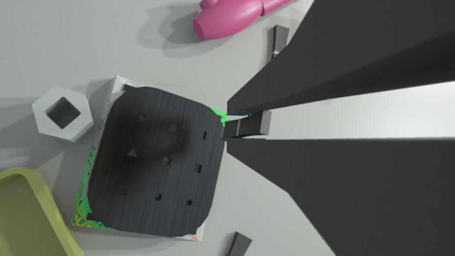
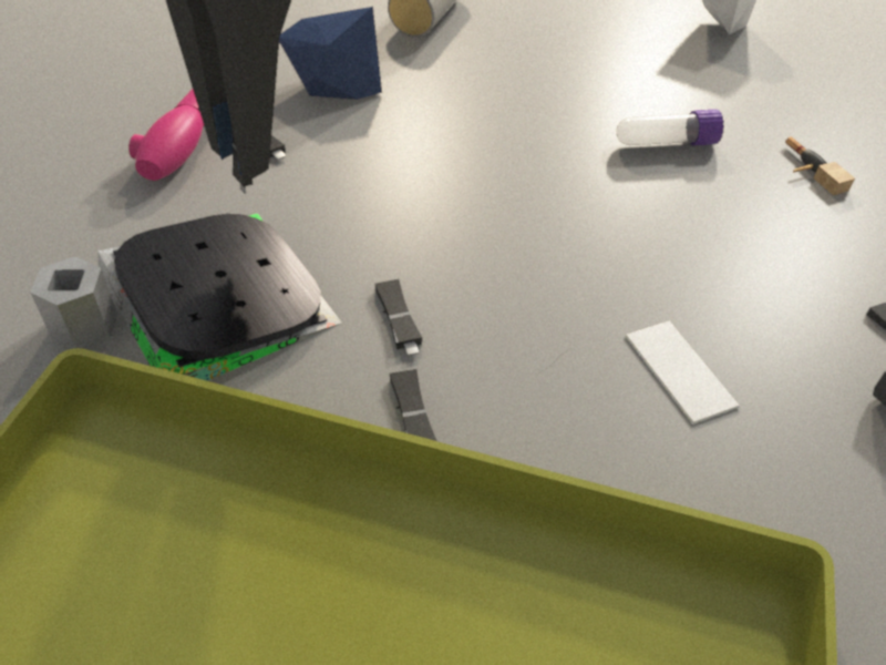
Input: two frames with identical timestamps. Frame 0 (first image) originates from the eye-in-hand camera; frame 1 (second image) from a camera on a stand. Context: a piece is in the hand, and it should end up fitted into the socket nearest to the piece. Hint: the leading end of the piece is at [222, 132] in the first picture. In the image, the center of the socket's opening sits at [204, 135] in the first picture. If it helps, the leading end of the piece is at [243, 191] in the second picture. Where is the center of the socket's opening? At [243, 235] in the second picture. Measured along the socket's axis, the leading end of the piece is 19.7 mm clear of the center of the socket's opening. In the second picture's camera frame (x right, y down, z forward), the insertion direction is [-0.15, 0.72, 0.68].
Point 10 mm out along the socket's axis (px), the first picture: [213, 134]
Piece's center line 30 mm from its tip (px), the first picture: [259, 123]
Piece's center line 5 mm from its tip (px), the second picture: [242, 179]
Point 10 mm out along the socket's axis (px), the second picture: [243, 213]
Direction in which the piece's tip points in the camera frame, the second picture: [-0.12, 0.75, 0.65]
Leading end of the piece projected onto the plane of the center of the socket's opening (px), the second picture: [243, 235]
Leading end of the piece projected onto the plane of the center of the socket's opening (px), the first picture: [204, 135]
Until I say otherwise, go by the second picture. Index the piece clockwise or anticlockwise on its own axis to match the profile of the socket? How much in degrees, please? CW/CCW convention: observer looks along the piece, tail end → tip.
Hard to tell from this view: probably between 12° clockwise and 20° anticlockwise. I'd look again from closer, or from another side.
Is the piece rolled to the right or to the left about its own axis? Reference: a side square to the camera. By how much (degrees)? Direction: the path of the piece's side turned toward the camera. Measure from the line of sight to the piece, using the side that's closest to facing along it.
Unclear from this view: probably between 16° right and 56° right. A closer look or another angle would help.
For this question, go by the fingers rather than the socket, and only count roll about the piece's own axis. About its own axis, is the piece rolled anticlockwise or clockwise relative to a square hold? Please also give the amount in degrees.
Can't tell exactly from this view: probably between 31° clockwise and 1° anticlockwise. I'd look again from closer, or from another side.
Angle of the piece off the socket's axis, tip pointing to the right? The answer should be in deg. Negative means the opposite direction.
1
